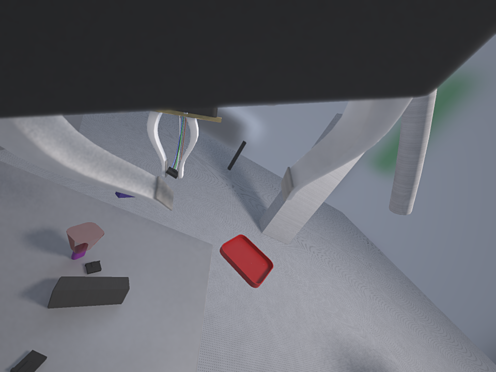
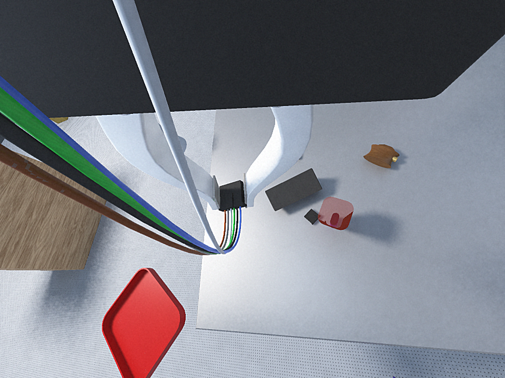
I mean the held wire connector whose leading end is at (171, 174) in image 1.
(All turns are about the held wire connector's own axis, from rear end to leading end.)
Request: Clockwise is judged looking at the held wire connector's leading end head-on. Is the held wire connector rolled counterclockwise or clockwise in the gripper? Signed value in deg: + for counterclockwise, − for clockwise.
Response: -29.2
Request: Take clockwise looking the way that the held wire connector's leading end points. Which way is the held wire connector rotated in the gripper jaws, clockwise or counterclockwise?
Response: Counterclockwise
